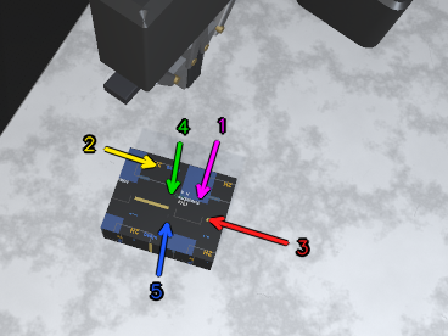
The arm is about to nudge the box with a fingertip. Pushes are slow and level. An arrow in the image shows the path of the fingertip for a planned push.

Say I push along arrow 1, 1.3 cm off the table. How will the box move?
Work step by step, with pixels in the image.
The push goes from (217, 142) to (200, 196).
In the image, it goes mostly down.
The center of mass is at (169, 208).
The push's line passes right of the center of mass.
Pushing down, right of the center of mass, turns it clockwise.
Answer: It slides, and turns clockwise by about 25° (seen from above).
